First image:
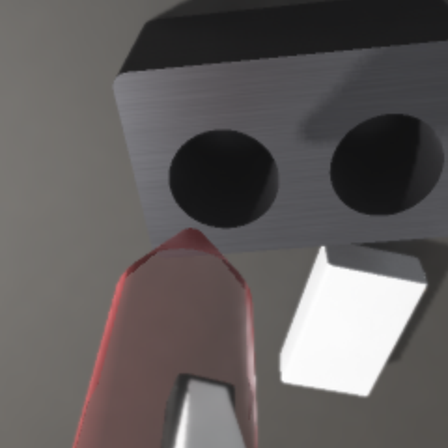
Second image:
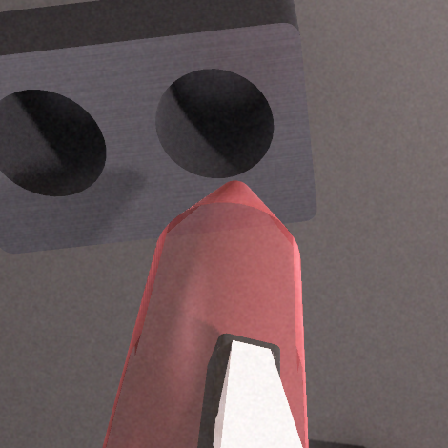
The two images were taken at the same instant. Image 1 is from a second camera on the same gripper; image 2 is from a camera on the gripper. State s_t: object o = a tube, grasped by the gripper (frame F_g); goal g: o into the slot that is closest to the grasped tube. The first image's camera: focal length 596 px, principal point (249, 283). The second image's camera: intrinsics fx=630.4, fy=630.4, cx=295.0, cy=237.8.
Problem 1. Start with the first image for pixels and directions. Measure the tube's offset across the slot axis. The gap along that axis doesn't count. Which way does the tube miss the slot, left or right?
left
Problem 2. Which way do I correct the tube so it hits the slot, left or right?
right
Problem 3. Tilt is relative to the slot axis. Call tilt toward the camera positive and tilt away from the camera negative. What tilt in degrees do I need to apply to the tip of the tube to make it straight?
+2°
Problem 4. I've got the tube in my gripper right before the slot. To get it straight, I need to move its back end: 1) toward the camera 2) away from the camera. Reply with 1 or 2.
2
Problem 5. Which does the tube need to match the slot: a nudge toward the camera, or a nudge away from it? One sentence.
It needs a nudge away from the camera.
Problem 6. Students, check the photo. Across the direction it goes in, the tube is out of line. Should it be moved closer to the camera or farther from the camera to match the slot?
Farther
